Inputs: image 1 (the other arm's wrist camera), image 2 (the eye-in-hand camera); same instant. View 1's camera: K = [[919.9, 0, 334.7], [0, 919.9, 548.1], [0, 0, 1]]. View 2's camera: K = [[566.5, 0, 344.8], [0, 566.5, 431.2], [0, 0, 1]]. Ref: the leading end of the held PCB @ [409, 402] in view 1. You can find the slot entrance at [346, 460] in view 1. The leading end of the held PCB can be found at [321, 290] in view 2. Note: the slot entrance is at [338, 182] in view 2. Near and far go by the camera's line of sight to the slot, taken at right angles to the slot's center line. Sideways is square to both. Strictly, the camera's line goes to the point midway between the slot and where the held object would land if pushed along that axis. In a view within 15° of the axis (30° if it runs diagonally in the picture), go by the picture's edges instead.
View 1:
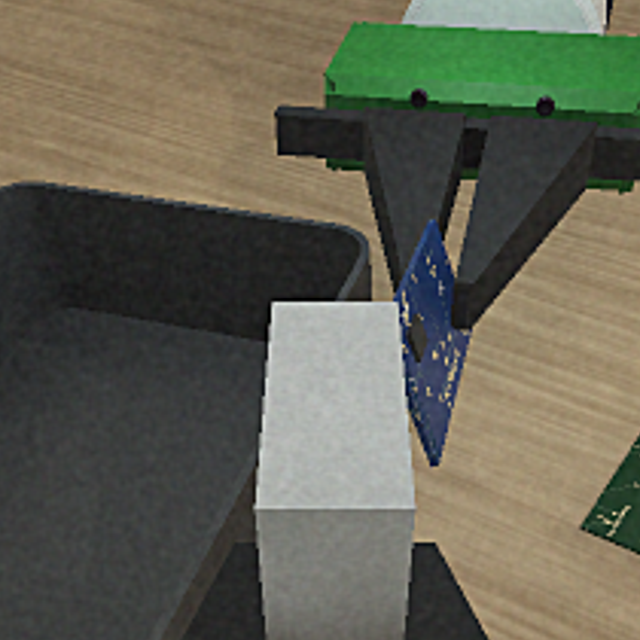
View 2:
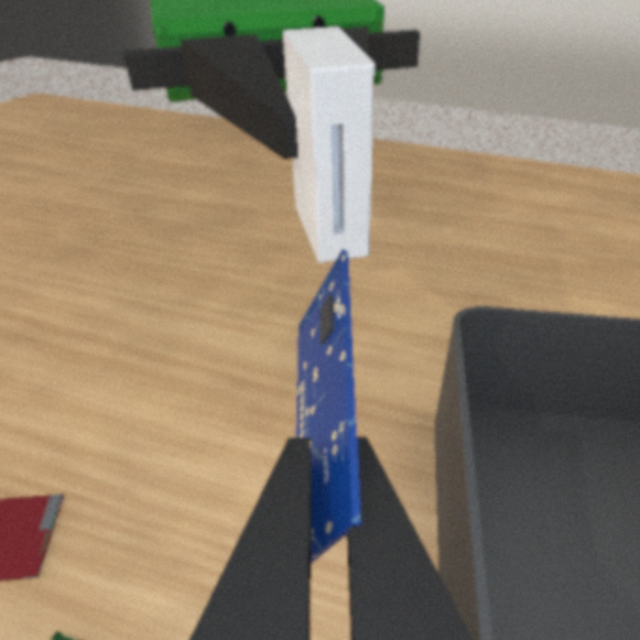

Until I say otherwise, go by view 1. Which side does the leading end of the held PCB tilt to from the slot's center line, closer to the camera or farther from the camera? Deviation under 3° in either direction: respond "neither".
closer
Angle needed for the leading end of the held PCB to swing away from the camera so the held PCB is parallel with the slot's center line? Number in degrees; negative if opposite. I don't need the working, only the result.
12
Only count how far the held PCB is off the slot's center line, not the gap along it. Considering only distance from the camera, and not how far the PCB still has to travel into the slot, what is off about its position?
It is too far from the camera
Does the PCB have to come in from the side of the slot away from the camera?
Yes
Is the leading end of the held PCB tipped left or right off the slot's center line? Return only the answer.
left
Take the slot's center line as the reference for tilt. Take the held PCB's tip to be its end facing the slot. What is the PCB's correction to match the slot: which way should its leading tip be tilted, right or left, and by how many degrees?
Right, 11 degrees
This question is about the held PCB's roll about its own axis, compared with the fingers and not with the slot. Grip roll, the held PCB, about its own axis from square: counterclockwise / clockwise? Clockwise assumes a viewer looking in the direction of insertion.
clockwise
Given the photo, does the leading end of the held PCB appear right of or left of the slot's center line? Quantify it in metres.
right, 0.0106 m
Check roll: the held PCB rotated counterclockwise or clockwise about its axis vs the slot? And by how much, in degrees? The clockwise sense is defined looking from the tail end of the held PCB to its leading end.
clockwise, 24°
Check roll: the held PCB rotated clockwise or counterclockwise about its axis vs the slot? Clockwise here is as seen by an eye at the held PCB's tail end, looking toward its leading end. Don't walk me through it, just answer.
clockwise
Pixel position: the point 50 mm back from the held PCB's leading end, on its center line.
[442, 301]
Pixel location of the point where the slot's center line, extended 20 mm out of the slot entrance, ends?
[345, 377]
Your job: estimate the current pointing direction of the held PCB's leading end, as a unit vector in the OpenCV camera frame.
[-0.21, 0.57, -0.79]
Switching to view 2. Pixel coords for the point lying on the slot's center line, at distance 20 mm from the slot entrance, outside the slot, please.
[357, 216]
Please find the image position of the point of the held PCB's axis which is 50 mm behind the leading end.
[322, 469]
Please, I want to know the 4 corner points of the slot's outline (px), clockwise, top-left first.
[330, 124], [343, 123], [344, 233], [333, 234]
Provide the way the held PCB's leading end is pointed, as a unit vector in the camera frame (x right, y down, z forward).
[-0.03, -0.85, 0.53]
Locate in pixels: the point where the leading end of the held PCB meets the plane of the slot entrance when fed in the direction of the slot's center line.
[298, 232]
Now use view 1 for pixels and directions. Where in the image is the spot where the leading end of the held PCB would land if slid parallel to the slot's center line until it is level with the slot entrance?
[420, 521]
